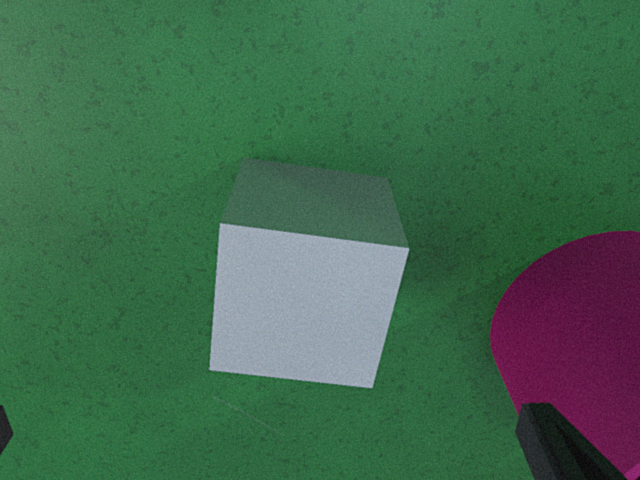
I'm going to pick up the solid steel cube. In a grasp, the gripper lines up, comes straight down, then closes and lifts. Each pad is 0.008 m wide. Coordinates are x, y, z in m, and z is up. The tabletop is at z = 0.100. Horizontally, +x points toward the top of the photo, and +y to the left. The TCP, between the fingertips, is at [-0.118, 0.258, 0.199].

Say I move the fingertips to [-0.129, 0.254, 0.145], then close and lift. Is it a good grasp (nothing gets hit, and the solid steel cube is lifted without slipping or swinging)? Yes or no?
Yes
